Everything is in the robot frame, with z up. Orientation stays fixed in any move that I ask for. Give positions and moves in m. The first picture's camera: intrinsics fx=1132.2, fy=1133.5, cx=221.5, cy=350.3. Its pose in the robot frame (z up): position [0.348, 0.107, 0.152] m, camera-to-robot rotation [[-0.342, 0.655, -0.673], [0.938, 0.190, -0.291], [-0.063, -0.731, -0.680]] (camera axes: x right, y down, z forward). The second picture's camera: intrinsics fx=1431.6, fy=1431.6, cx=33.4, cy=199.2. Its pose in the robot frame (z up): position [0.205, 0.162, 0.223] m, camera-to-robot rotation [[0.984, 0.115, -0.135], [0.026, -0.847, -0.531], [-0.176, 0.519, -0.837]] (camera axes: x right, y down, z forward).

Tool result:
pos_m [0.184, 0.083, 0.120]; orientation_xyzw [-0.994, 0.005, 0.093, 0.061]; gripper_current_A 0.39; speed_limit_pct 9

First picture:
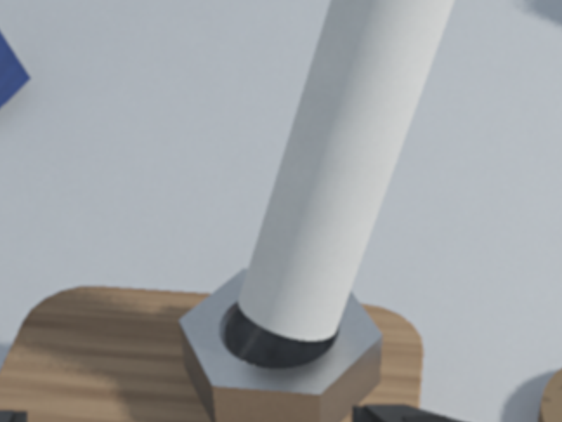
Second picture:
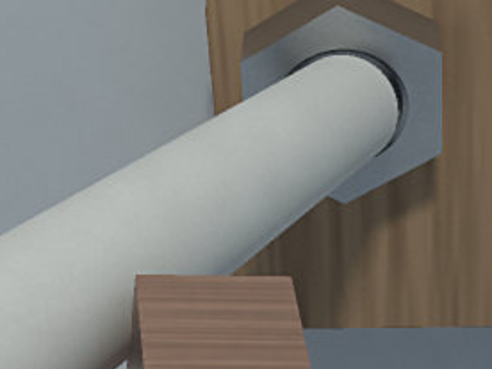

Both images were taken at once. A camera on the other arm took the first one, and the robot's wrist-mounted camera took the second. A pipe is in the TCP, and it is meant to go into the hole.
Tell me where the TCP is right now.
[0.184, 0.083, 0.120]
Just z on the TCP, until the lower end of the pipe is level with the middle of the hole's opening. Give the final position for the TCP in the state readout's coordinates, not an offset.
[0.184, 0.083, 0.117]
